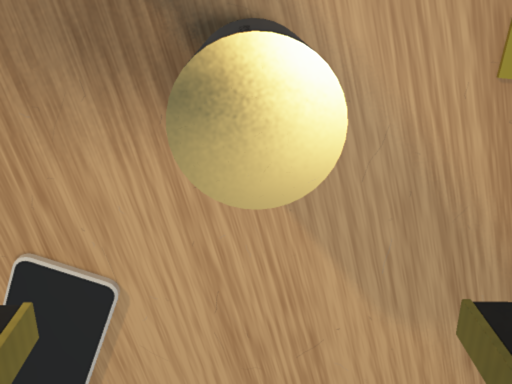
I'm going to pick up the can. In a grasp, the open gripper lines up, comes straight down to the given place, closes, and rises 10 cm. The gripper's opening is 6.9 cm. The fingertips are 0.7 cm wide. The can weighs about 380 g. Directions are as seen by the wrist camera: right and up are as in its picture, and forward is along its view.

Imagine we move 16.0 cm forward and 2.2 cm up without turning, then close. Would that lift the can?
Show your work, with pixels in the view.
Open fingertips: [180, 190] and [325, 189]
Their height above the table: 8.6 cm
Way in: clear.
The fingers overlap it by 2.4 cm from their tips.
They meet a corner or a slope.
That's too steep for friction to hold.
Answer: No

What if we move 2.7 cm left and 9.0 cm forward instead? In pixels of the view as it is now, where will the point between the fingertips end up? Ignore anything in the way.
[172, 252]

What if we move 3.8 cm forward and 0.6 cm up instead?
[250, 252]

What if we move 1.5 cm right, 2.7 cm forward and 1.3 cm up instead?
[320, 226]

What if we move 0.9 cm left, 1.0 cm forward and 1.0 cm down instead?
[200, 360]

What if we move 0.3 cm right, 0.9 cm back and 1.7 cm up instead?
[269, 216]
